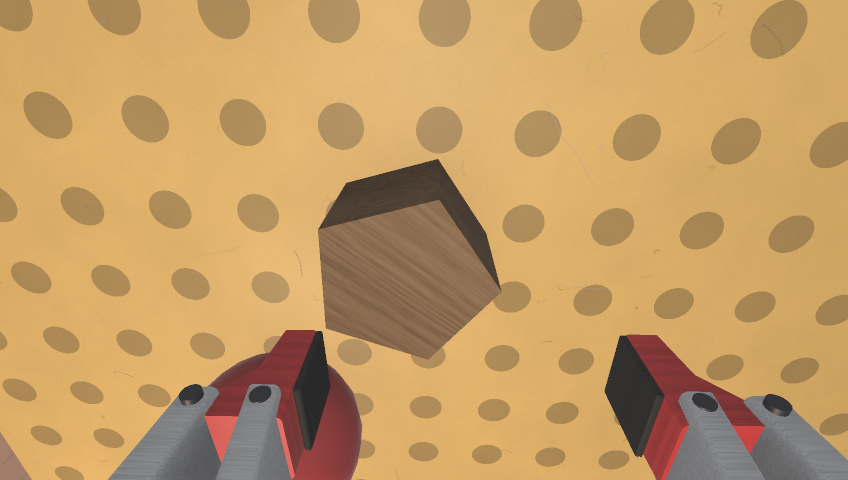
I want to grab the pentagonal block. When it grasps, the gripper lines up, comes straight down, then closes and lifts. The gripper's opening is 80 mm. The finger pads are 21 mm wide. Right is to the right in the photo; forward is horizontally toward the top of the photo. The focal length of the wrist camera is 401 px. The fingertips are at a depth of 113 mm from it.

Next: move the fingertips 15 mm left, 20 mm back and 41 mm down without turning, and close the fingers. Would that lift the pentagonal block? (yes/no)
no

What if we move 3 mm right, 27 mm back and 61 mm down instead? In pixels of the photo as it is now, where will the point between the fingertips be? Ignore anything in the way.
[462, 308]

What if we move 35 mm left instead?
[343, 359]
